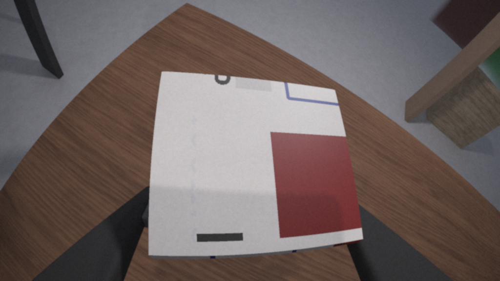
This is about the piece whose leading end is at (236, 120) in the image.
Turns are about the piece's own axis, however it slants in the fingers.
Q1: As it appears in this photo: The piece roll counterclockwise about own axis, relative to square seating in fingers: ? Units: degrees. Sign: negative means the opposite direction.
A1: -12.9
